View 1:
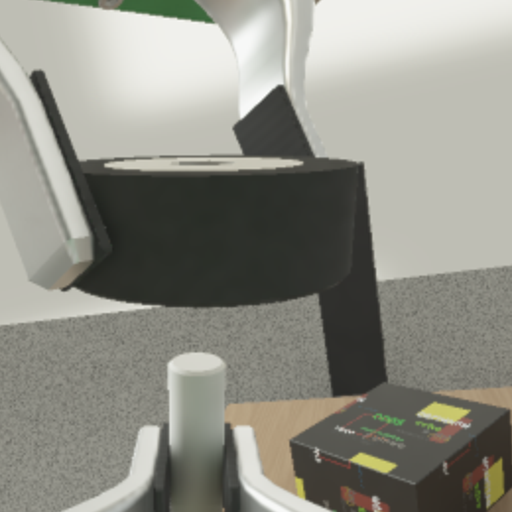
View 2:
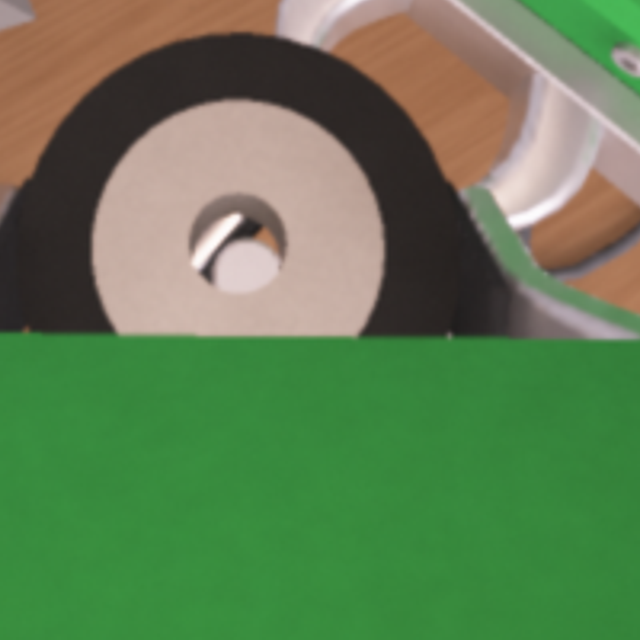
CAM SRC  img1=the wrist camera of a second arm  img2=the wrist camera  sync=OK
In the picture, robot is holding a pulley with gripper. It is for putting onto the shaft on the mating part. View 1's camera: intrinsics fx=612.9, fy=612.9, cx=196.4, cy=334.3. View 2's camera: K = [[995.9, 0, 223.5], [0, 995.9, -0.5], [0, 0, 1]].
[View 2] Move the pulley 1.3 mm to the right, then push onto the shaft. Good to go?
Yes. It's already straight, so go ahead.
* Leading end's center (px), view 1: (204, 268)
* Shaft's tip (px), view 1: (196, 361)
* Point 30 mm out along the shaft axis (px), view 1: (196, 142)
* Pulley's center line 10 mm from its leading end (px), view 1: (203, 194)
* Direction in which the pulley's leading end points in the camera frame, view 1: [0.01, 0.94, 0.33]
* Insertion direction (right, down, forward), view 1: [0.00, 0.94, 0.33]
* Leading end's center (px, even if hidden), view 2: (236, 259)
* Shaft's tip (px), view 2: (248, 274)
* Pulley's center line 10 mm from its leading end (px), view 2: (237, 247)
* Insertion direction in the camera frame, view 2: [0.01, 0.36, 0.93]
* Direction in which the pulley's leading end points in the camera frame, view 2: [0.00, 0.36, 0.93]
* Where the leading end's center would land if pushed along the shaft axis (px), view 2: (236, 273)
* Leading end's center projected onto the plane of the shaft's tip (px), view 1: (203, 359)

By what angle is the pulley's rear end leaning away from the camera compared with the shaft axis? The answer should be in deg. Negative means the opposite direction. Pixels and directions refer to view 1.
0.2

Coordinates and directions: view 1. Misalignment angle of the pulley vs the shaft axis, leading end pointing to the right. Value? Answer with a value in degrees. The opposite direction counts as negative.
0.7
